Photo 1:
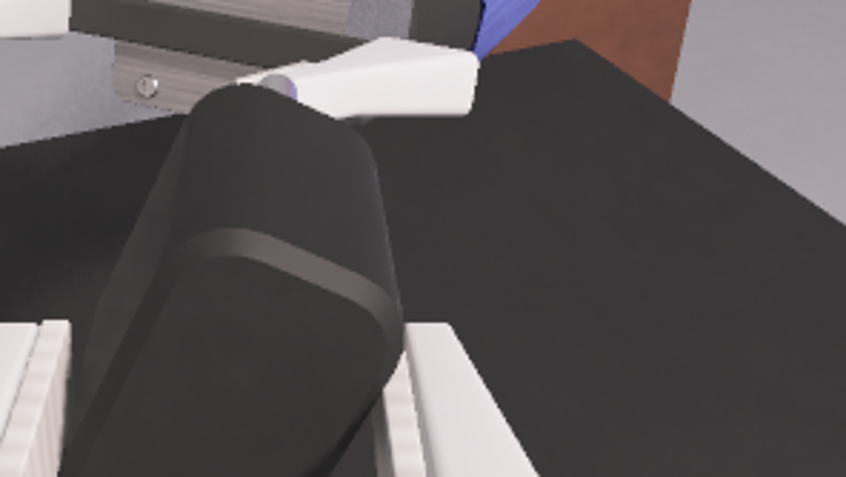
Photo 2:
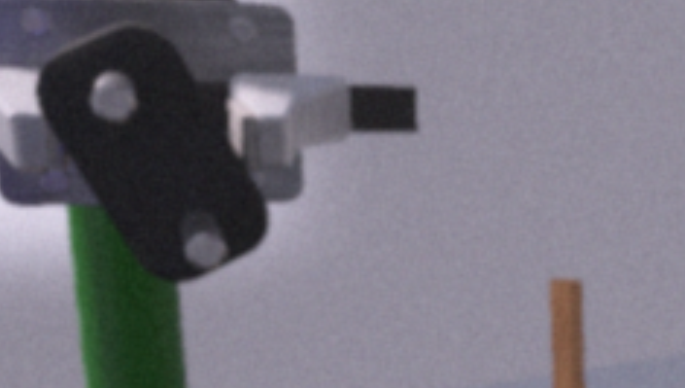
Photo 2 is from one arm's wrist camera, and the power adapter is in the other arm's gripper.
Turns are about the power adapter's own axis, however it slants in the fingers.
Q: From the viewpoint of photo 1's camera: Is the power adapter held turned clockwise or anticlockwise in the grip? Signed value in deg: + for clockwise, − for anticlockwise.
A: 25.8
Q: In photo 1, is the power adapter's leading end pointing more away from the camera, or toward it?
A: away
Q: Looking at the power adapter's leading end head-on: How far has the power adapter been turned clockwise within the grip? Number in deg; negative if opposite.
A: -25.8
